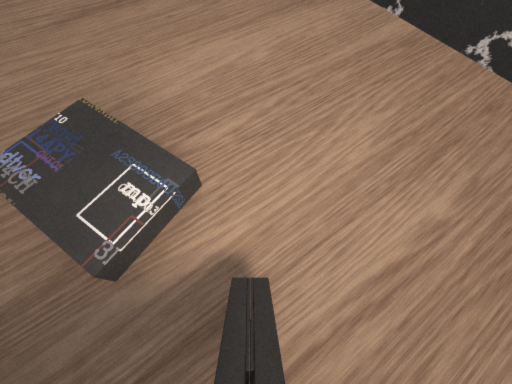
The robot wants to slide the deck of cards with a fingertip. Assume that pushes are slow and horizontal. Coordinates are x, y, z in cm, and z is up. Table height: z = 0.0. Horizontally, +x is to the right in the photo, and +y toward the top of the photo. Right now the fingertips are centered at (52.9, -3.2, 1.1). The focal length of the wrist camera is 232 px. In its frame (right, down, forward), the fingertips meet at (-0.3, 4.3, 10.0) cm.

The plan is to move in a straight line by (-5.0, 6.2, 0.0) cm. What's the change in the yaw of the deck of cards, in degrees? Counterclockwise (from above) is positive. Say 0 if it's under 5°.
20

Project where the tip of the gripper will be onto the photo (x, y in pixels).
(160, 168)

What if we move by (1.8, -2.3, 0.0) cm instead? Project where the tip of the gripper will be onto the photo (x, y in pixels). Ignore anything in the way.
(295, 354)
